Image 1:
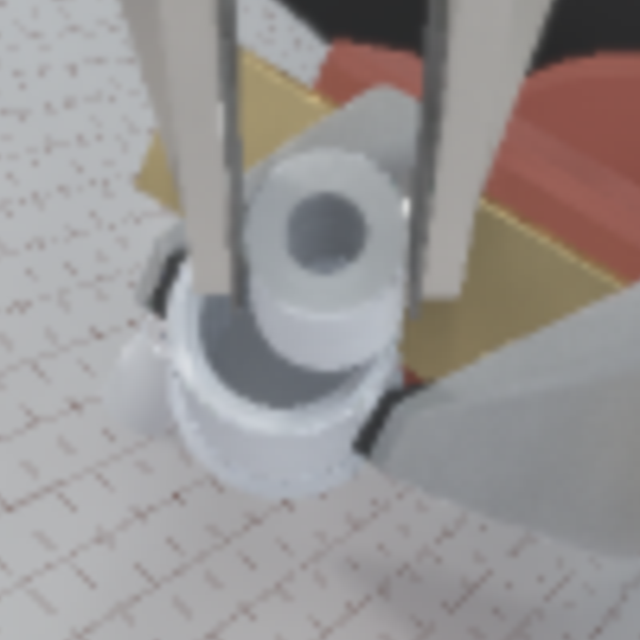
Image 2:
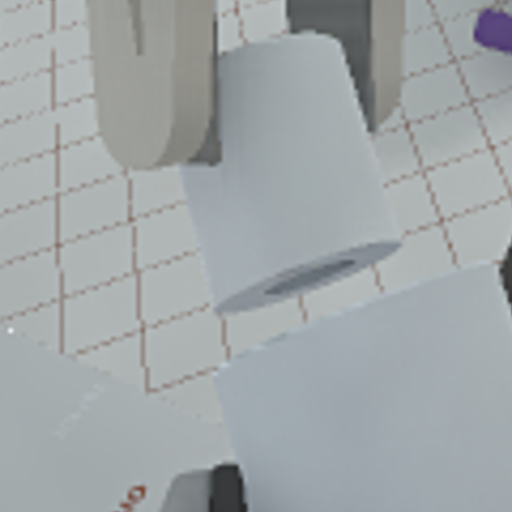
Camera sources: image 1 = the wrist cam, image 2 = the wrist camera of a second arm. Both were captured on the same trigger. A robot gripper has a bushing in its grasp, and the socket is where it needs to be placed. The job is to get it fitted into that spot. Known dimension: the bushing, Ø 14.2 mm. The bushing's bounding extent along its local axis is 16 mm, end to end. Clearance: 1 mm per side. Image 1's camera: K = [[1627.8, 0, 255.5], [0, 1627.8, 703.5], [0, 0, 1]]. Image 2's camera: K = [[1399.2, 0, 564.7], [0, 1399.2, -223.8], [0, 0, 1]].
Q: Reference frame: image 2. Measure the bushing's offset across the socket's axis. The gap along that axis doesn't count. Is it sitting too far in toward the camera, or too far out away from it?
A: Too far in toward the camera
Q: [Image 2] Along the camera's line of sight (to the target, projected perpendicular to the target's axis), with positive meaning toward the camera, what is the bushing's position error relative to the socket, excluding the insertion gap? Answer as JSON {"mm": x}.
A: {"mm": 3.8}
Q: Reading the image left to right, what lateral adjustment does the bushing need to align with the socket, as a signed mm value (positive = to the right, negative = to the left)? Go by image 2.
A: +2.4 mm
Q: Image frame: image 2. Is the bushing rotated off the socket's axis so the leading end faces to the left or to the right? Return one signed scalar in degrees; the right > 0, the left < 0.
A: -1
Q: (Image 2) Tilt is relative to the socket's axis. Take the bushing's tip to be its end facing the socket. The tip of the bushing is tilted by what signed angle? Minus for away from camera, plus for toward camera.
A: +2°
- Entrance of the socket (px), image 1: (283, 320)
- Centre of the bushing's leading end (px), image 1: (329, 294)
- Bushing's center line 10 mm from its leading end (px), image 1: (327, 258)
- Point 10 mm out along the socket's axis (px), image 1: (281, 285)
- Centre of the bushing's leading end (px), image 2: (310, 277)
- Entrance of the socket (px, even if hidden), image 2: (356, 315)
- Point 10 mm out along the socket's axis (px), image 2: (316, 187)
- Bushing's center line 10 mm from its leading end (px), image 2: (273, 147)
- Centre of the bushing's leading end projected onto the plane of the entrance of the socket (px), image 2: (324, 323)
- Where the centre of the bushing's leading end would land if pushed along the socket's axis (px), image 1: (328, 305)
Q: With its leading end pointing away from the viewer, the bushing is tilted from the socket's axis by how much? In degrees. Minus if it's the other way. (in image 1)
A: 1
